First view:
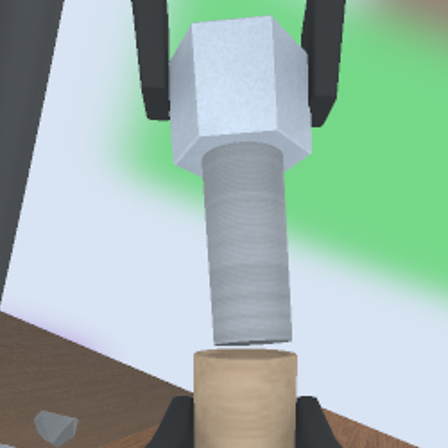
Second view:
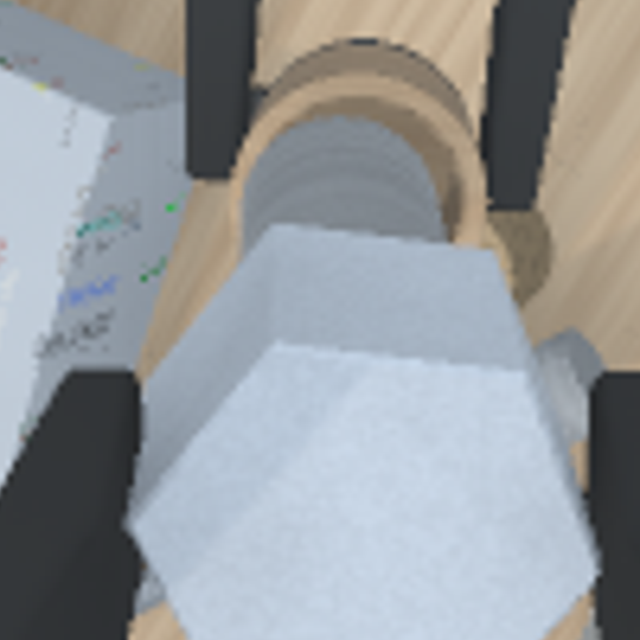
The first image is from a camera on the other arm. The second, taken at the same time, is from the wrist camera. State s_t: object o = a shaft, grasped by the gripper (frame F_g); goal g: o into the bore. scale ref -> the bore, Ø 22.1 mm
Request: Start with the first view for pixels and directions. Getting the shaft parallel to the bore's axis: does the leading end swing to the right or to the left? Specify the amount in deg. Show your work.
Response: Leading end at (253,343)
50 mm back along its center line: (241,145)
If it were straight, that would be at (255,134)
The difference has a component of 14.0 px to the left
At about 4.01 px/mm, that's 14.0 / 4.01 = 3.5 mm
Its back end leans asin(3.5 / 50) = 4° that way, so its leading end points to the right
So: Left, 4°

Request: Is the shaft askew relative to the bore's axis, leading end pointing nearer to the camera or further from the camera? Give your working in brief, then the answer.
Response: If it were straight, the shaft would be seen about 85° from end-on
It's seen about 93° from end-on
Its back end leans 93 - 85 = 8° further from the camera, so its leading end points nearer to the camera
So: Nearer
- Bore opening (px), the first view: (245,353)
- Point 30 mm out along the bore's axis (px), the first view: (246,234)
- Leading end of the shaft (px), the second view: (339,212)
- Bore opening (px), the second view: (358,205)
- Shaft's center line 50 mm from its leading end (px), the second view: (358,423)
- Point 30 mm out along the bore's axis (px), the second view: (354,270)
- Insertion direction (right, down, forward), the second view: [0.00, -0.35, 0.94]
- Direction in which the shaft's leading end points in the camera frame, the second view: [-0.05, -0.49, 0.87]
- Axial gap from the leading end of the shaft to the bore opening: 2.7 mm
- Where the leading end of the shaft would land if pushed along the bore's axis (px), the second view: (339,207)
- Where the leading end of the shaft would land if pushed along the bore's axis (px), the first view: (253,353)
